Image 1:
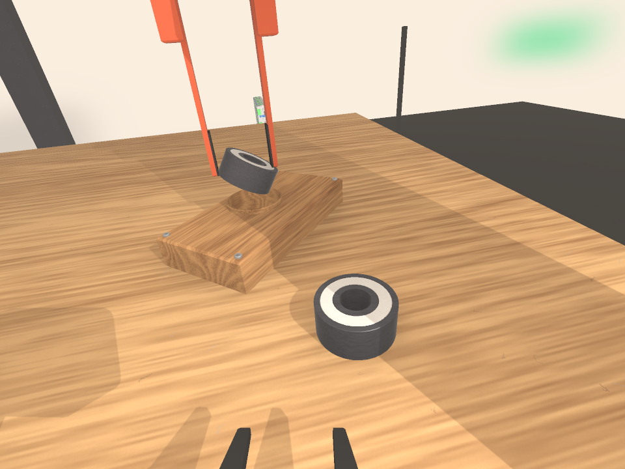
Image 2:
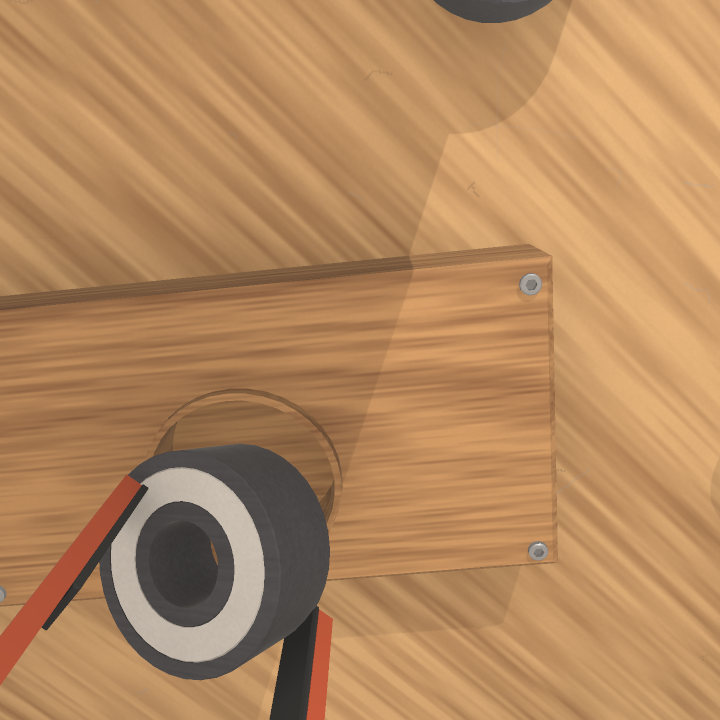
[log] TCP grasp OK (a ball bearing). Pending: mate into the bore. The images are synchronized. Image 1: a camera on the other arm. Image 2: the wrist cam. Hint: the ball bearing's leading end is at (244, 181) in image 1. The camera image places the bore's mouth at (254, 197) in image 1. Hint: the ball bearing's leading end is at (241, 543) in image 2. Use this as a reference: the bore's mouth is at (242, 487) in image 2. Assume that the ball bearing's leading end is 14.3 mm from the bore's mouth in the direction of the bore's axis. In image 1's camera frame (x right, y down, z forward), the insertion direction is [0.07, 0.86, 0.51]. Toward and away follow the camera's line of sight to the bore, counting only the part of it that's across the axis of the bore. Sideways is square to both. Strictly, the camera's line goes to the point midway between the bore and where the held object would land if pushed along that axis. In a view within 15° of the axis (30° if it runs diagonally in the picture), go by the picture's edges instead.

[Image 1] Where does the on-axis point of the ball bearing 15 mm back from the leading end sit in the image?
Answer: (250, 165)
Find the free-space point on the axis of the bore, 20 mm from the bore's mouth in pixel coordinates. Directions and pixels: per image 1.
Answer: (250, 175)
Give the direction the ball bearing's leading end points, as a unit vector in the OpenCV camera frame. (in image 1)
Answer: [-0.42, 0.85, 0.33]
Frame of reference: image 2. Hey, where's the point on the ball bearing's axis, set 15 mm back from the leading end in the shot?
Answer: (199, 558)
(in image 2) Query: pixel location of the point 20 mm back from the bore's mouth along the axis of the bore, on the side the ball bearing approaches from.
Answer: (224, 531)
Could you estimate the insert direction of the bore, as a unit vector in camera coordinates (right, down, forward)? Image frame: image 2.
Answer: [0.02, -0.29, 0.96]
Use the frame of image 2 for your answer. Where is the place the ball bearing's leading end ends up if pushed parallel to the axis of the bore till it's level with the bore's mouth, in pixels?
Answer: (252, 511)
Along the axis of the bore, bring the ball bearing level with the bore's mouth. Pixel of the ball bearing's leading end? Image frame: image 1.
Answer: (247, 197)
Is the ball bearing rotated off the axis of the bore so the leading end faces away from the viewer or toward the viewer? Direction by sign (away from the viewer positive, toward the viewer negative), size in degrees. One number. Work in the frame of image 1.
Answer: -2
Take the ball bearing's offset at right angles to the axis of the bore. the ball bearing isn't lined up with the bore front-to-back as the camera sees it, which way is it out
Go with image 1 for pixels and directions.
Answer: back, away from the camera
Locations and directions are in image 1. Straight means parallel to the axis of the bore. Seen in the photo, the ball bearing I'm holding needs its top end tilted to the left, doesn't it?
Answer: Yes
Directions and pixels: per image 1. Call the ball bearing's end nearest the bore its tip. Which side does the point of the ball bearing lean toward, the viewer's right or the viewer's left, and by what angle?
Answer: The viewer's left, 30°
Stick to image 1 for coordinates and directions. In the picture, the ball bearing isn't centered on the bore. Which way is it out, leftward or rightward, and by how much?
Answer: Leftward, 5.9 mm
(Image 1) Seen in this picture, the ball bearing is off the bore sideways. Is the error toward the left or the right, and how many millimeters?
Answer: Toward the left, 5.9 mm
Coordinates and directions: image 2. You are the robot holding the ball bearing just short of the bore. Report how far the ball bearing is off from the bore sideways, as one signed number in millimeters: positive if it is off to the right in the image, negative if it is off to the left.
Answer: +4.3 mm
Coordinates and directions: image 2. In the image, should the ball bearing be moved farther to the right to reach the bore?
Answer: No
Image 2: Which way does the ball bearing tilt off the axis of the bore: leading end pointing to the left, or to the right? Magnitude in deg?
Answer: 29° right
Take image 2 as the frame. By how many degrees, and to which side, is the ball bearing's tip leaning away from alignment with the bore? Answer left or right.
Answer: 29 degrees, right
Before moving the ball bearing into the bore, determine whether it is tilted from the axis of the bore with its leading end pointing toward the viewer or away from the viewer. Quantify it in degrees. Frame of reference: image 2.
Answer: 10° away
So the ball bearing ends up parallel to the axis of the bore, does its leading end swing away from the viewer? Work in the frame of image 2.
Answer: no
